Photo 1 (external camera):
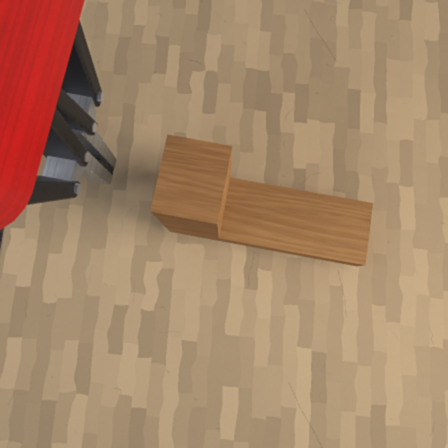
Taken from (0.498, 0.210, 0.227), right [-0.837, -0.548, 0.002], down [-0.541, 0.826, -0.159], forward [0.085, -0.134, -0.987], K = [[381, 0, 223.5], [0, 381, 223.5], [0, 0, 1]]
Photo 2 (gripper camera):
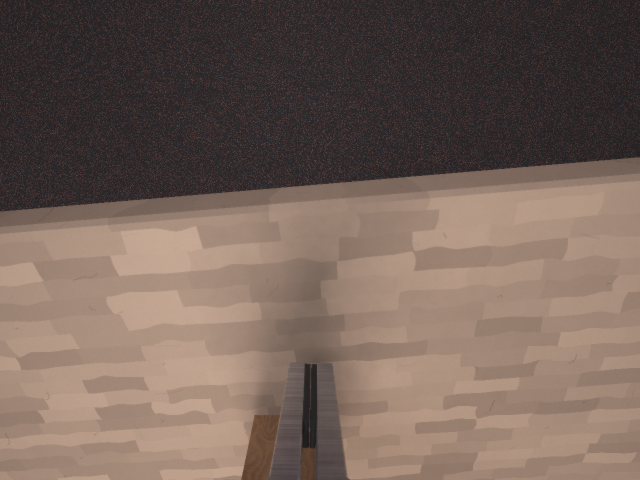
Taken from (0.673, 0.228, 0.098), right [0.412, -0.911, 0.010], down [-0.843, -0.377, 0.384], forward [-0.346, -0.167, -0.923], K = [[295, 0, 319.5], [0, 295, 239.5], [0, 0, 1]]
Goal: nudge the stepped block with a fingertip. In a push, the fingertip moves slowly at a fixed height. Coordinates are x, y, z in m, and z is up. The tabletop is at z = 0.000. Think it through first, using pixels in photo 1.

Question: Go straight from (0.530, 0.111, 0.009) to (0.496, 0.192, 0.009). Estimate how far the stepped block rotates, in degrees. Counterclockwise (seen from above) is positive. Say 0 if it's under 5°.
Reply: Center of mass: (235, 206)
Path: (268, 117) to (243, 259)
Looking along the push, its line passes 0.010 m left of the center of mass.
Pushing on the left turns it clockwise.
Answer: -52
